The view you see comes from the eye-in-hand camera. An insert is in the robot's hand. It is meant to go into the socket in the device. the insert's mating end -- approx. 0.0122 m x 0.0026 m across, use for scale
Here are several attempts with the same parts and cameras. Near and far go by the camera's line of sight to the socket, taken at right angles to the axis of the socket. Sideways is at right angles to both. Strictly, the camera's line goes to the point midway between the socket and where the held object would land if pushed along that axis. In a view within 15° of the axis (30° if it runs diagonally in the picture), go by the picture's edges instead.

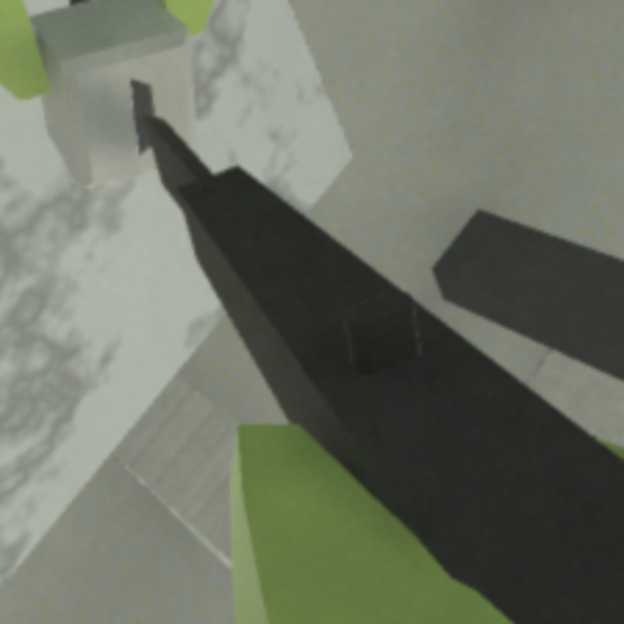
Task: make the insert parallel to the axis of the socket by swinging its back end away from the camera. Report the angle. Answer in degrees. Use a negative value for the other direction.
0
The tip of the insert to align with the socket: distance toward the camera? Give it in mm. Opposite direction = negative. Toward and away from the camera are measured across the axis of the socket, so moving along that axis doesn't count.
1.8
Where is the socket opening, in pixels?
(144, 115)

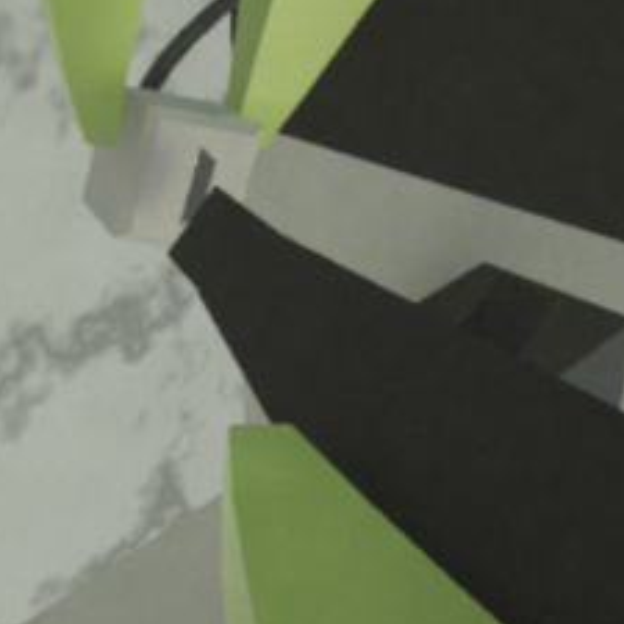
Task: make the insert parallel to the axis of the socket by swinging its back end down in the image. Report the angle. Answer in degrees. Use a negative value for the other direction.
0
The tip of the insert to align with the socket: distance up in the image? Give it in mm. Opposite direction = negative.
3.0
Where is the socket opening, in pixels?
(199, 187)

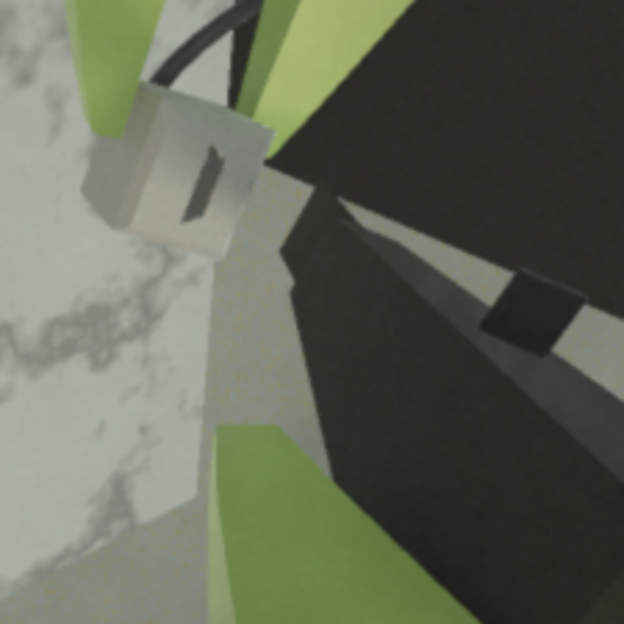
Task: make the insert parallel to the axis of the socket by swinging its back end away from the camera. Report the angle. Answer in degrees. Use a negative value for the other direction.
13
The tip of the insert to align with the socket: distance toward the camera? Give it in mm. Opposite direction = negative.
11.2
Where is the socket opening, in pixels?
(205, 187)

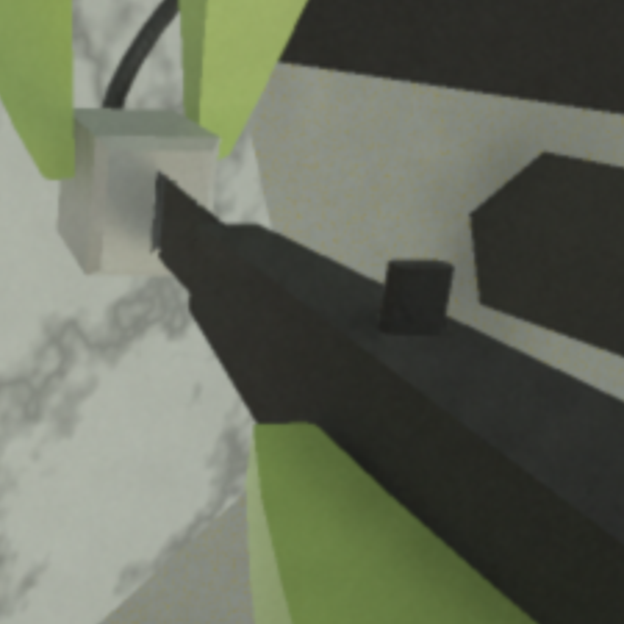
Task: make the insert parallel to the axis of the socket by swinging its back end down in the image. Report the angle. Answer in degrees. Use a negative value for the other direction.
0
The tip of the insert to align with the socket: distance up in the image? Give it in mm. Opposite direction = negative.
0.0
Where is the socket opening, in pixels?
(163, 212)

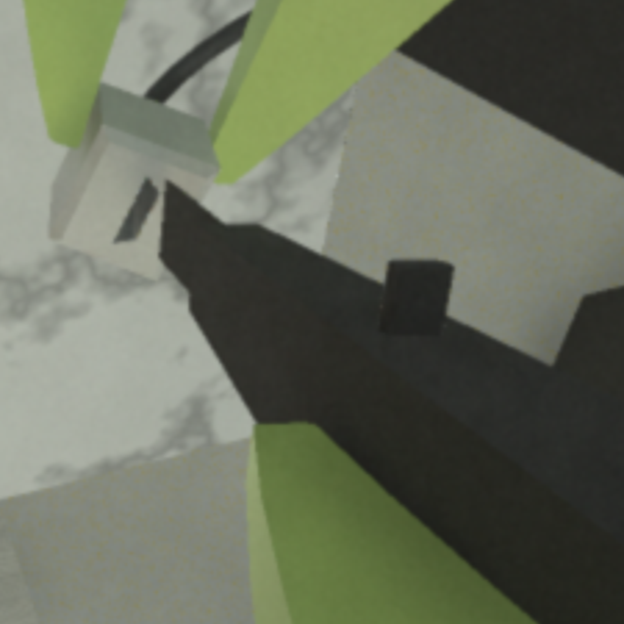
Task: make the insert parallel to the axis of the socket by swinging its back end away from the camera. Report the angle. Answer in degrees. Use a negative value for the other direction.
6
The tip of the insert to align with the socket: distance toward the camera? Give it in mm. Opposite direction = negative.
-1.9
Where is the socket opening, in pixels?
(138, 213)

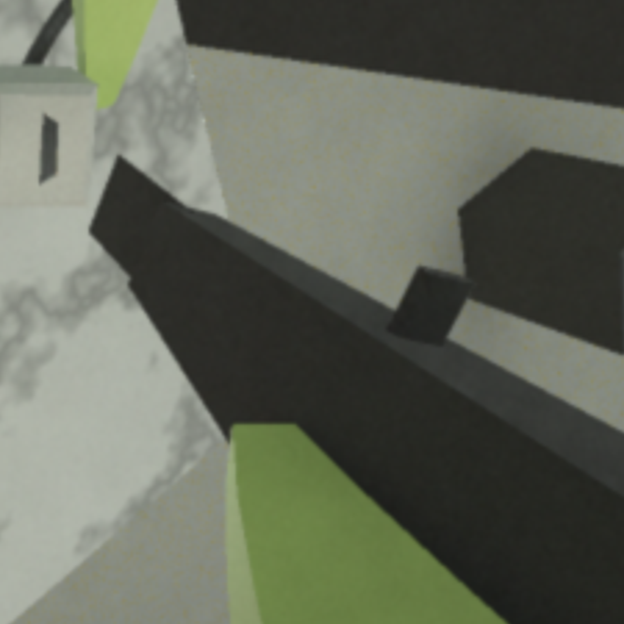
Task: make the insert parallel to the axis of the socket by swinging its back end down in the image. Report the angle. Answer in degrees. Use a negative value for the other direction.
-5
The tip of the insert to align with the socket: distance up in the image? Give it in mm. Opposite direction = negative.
0.3
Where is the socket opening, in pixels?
(49, 149)

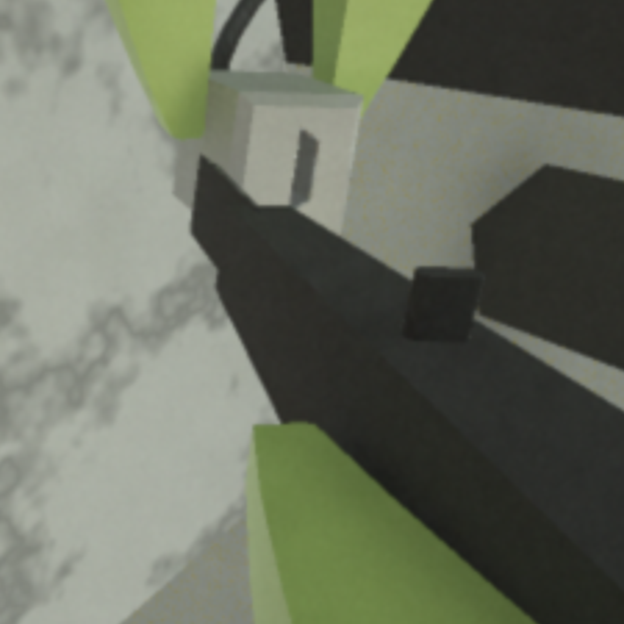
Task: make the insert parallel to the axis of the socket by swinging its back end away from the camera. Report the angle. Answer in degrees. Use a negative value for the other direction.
0
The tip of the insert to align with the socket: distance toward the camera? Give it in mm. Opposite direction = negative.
-11.7
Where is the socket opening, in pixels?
(304, 170)
